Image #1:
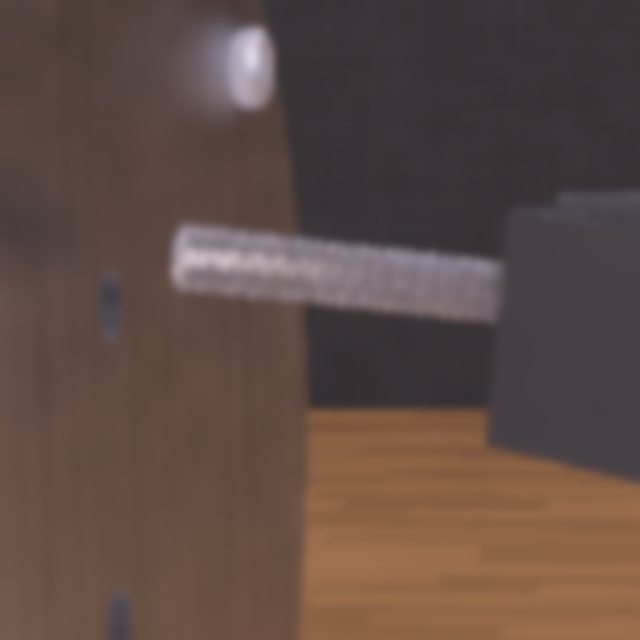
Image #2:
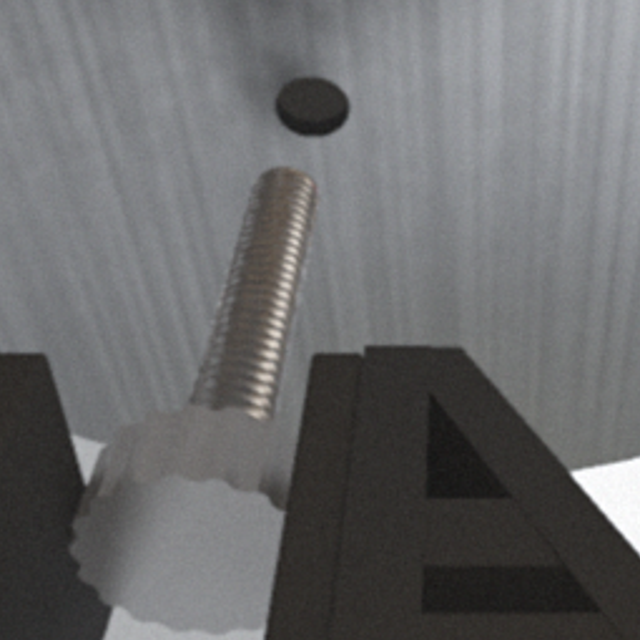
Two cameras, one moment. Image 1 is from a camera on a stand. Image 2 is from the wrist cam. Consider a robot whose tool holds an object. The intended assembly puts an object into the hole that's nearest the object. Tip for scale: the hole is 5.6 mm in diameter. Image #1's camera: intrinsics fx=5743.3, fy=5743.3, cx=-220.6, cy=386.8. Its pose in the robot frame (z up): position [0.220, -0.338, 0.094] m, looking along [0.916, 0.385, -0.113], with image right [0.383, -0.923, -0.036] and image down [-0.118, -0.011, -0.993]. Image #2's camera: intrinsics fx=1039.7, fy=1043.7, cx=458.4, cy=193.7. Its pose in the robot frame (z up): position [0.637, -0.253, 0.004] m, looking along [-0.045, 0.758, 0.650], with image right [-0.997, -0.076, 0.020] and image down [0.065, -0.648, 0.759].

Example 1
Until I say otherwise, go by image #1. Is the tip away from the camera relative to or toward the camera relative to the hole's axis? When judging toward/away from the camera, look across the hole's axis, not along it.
away
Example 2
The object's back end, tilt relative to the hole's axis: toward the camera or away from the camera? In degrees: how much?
away, 4.9°
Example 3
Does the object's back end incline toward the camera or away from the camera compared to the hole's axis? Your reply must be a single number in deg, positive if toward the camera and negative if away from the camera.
-4.9
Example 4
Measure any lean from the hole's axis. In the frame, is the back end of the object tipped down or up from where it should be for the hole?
down
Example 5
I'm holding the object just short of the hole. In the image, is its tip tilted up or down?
Up
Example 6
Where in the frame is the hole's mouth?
(110, 305)
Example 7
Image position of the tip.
(182, 257)
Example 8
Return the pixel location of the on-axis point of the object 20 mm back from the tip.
(432, 284)
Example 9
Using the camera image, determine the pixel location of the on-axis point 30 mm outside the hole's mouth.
(481, 307)
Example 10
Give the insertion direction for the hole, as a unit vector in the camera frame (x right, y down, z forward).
[-0.92, -0.01, 0.38]
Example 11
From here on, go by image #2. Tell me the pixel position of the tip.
(286, 193)
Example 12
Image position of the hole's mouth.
(312, 107)
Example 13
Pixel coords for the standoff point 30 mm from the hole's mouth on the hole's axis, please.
(295, 443)
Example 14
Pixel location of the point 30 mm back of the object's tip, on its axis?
(201, 538)
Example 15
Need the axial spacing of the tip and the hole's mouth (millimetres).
5 mm
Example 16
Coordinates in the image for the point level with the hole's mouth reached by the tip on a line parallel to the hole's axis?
(289, 148)
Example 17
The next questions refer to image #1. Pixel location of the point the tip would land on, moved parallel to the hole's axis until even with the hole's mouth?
(118, 256)
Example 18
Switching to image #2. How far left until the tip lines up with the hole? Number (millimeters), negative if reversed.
-1
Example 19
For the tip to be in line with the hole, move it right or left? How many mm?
right, 1 mm
